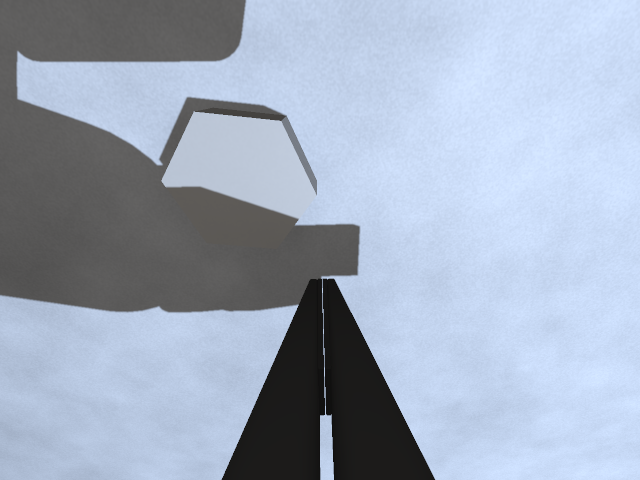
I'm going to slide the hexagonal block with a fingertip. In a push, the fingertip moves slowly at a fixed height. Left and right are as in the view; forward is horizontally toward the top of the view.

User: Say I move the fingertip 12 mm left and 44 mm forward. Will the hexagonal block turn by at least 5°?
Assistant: Yes

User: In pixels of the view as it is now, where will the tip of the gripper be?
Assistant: (275, 163)

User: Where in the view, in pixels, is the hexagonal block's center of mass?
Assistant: (245, 180)
